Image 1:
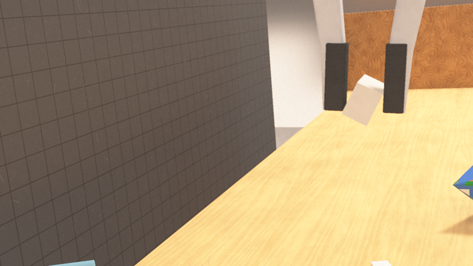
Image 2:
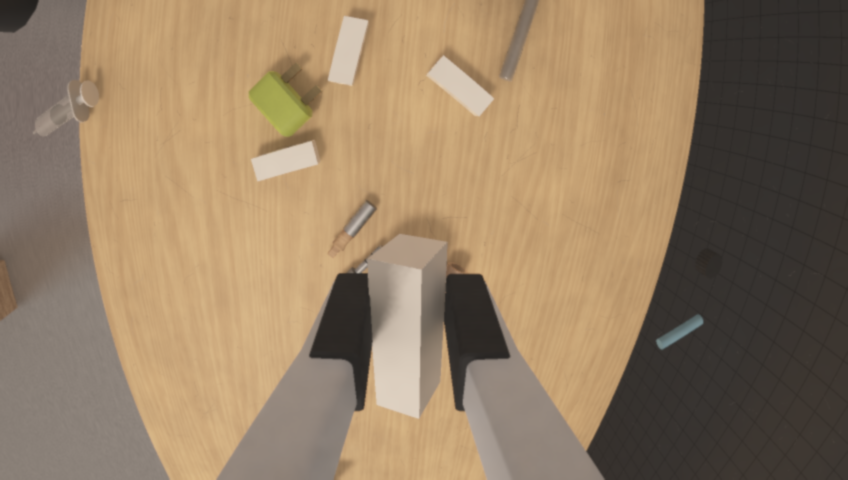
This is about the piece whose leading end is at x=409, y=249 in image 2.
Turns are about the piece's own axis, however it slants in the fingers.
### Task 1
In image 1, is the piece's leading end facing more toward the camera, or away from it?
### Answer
Toward
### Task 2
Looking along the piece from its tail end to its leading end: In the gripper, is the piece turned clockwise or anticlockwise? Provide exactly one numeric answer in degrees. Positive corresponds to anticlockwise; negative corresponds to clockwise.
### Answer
24
